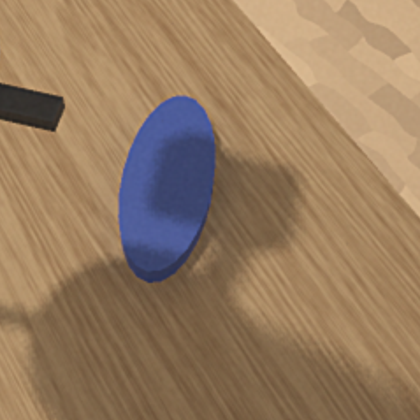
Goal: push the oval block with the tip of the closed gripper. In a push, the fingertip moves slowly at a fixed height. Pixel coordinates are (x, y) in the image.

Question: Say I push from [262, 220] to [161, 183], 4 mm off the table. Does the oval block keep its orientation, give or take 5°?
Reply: Yes.
